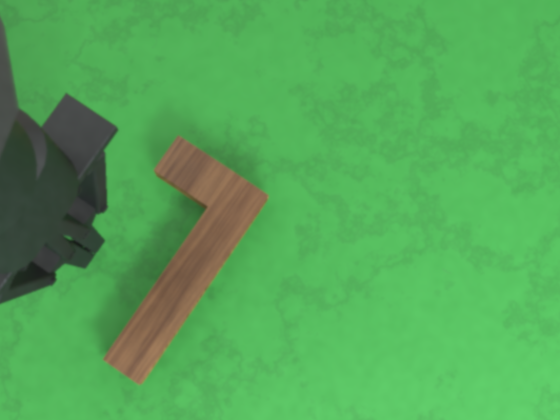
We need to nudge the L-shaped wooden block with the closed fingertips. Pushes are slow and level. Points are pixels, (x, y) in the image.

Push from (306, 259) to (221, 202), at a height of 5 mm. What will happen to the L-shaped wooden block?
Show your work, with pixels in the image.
In the image, it goes mostly left.
The center of mass is at (189, 253).
The push's line passes above the center of mass.
Pushing left, above the center of mass, turns it counterclockwise.
Answer: It slides, and turns counterclockwise by about 20° (seen from above).
